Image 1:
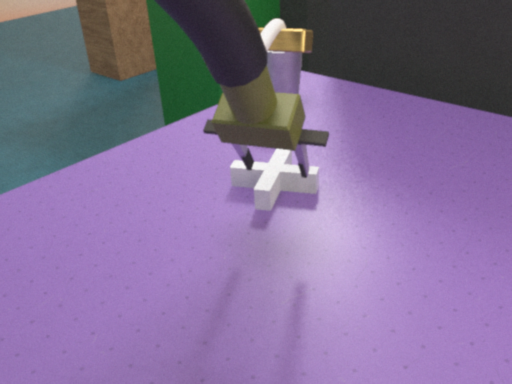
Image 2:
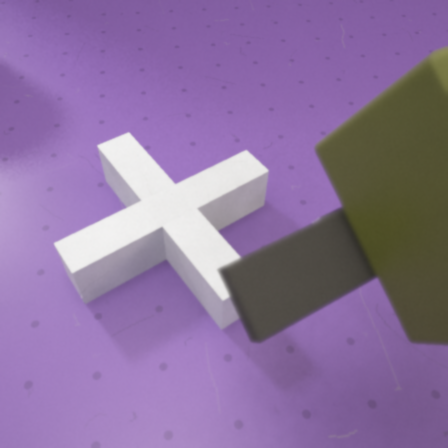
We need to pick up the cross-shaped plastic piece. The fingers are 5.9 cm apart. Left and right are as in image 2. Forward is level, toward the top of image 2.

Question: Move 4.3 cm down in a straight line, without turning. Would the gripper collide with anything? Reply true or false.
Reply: false
